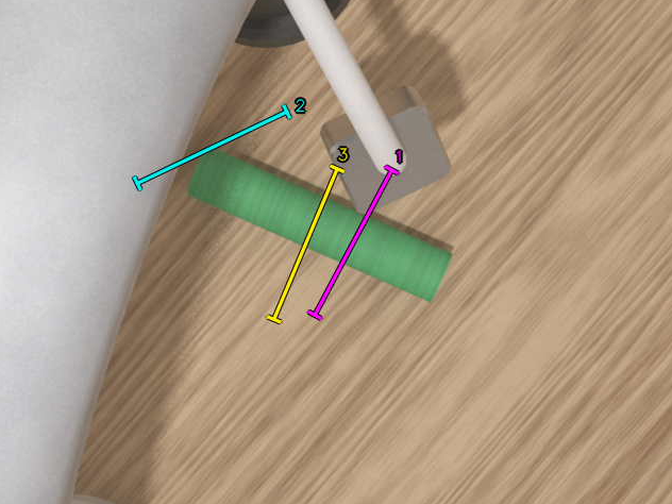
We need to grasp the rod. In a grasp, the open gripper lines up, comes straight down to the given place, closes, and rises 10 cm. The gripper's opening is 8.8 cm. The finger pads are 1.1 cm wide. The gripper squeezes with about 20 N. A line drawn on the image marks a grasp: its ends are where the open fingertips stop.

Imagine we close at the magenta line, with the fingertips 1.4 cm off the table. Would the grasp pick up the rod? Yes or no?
Yes
